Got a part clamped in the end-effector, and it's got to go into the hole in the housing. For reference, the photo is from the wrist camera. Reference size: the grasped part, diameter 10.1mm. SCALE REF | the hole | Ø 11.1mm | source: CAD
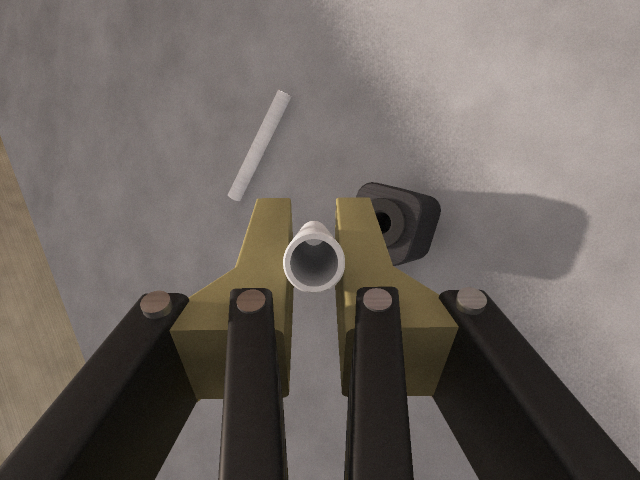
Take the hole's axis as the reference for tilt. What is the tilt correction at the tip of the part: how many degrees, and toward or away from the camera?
29° toward the camera
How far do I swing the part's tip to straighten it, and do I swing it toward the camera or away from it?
29°, toward the camera
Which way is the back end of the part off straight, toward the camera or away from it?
Toward the camera, by 29°.
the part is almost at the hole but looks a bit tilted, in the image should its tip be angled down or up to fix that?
its tip should be angled down.
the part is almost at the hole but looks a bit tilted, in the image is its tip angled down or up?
its tip is angled up.
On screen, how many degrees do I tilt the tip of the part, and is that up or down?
2°, down
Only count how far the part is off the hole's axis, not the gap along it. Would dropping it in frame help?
No
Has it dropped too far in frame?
Yes
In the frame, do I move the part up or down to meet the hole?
up
